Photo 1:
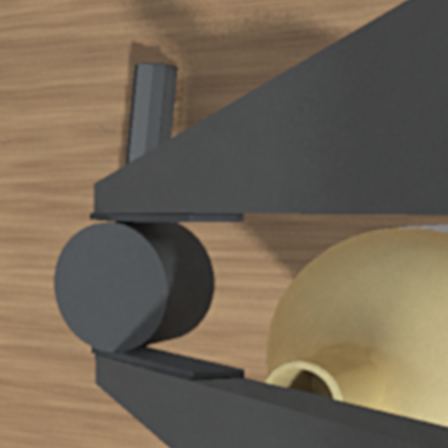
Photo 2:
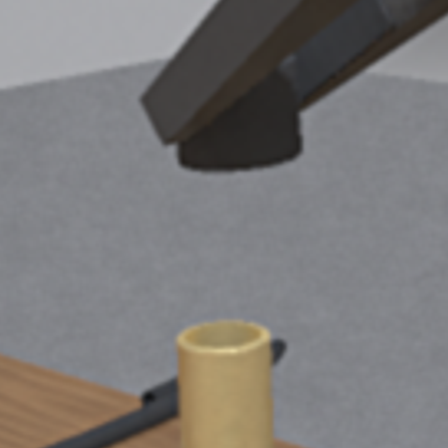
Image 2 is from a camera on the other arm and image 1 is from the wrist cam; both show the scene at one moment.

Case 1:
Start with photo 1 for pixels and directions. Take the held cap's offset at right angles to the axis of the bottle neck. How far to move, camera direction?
8 mm toward the camera.

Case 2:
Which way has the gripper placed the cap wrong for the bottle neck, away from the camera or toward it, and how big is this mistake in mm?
Away from the camera, 8 mm.

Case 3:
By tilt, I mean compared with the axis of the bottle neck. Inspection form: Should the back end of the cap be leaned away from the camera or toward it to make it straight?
The back end should be leaned 3.4° toward the camera.

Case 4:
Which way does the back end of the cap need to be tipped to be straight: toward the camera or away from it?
The back end needs to be tipped toward the camera.

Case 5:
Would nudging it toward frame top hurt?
Yes

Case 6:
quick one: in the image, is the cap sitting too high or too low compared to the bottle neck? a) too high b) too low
a
